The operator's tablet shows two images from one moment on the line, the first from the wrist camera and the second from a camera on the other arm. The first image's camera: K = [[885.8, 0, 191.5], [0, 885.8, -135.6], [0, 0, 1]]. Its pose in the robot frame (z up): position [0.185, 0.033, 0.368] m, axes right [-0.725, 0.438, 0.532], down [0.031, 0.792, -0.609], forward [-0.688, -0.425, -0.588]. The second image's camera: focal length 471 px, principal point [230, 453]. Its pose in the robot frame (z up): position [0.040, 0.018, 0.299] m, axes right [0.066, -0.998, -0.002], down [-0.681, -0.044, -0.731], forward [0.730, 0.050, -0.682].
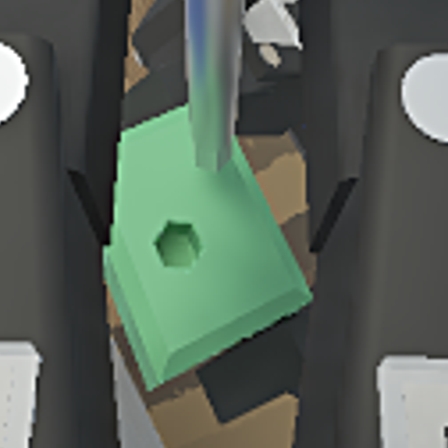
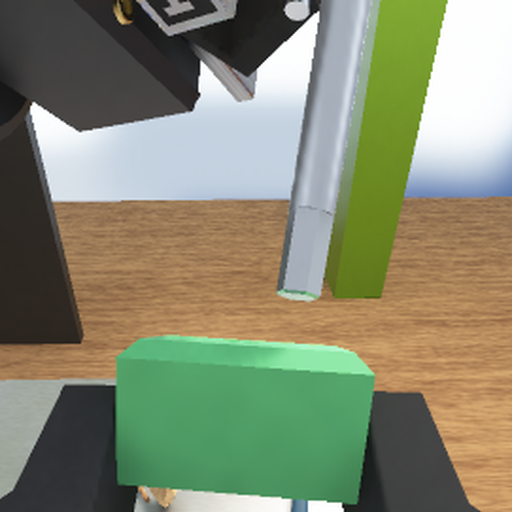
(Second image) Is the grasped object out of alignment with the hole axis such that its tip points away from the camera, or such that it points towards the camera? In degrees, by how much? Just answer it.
Towards, 6 degrees
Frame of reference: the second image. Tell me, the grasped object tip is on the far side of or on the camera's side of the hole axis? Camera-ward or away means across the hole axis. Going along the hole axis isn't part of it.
Camera's side
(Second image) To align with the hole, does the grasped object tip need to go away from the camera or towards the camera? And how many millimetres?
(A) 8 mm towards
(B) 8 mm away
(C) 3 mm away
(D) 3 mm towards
B
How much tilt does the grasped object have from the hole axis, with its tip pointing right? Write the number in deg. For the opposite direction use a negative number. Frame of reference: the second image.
-4
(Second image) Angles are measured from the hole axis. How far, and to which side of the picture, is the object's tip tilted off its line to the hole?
4° to the left
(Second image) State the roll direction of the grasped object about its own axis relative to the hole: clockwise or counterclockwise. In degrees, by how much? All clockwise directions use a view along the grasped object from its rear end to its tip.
Clockwise, 13 degrees
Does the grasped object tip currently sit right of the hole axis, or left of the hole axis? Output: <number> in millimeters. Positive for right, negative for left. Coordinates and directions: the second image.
8
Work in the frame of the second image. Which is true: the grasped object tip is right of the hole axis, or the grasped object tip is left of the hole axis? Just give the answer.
Right
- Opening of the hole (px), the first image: [178, 244]
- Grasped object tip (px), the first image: [211, 153]
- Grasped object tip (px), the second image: [297, 297]
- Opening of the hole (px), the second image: [235, 341]
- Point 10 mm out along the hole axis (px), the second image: [240, 270]
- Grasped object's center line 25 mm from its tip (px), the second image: [332, 85]
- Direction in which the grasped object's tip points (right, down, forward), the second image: [-0.15, 0.98, 0.16]
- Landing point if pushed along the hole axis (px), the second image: [292, 347]
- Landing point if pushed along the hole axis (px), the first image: [205, 165]
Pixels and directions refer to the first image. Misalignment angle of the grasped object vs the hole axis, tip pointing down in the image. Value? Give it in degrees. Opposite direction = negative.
1
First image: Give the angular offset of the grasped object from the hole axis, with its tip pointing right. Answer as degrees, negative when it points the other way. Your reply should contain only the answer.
8
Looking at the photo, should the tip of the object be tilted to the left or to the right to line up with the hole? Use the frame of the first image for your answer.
To the left.
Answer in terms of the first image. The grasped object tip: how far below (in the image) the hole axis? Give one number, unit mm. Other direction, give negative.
-11
